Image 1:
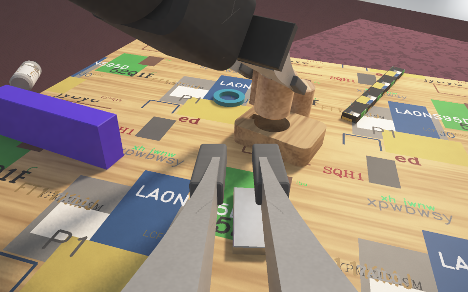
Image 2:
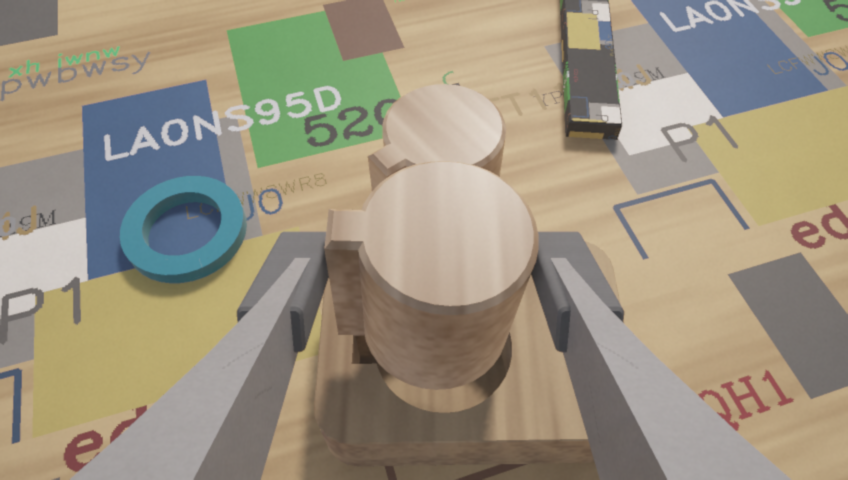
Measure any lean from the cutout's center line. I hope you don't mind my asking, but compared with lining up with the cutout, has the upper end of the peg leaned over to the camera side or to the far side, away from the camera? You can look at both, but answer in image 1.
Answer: Camera side
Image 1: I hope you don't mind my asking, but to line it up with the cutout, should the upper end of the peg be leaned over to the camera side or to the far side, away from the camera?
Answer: Far side
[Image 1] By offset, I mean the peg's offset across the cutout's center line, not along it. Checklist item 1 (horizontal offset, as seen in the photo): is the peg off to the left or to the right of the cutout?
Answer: Left
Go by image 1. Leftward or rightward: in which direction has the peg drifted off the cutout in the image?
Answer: Leftward
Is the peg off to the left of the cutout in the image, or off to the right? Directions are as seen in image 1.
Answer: It's off to the left.
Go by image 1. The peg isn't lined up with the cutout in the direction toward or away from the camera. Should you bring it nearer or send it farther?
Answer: Nearer
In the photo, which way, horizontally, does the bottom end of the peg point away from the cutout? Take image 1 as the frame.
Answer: Left
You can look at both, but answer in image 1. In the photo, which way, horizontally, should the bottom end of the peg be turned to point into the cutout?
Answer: Right
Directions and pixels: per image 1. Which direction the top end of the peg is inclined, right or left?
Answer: It is inclined to the right.
